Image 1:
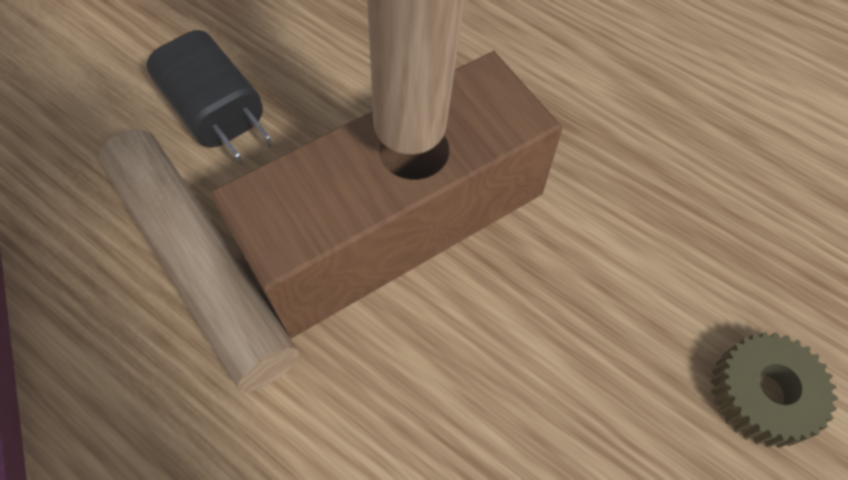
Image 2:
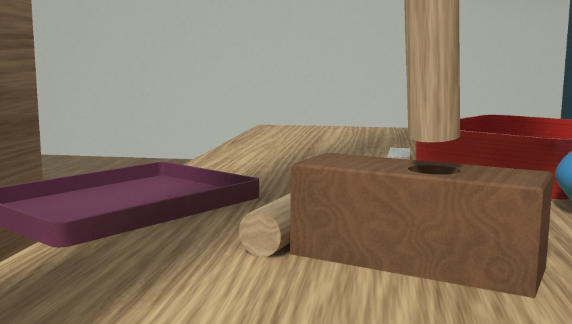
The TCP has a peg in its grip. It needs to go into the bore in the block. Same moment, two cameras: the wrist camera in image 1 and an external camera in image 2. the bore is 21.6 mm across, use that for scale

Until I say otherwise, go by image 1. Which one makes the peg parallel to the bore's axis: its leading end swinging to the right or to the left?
Right

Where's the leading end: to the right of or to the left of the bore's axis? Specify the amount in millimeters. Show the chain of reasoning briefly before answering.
Leading end at (410, 121), bore at (414, 150)
Gap along the axis ≈ 14.1 mm
Pushed straight in, it lands at (410, 149)
Its miss has a component of 3.5 px to the left
Scale that way ≈ 3.27 px/mm
Offset = 3.5 / 3.27 = 1.1 mm
Answer: Left, 1.1 mm

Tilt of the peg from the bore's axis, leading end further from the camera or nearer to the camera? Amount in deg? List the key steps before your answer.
If it were straight, the peg would be seen about 37° from end-on
It's seen about 30° from end-on
Its top leans 37 - 30 = 7° nearer to the camera, so its leading end points further from the camera
Answer: Further, 7 degrees
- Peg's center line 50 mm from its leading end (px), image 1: (415, 5)
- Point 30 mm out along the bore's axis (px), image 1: (413, 85)
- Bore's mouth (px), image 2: (434, 169)
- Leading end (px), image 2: (434, 136)
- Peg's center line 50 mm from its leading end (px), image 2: (431, 13)
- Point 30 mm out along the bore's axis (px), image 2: (437, 98)
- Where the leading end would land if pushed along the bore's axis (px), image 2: (432, 169)
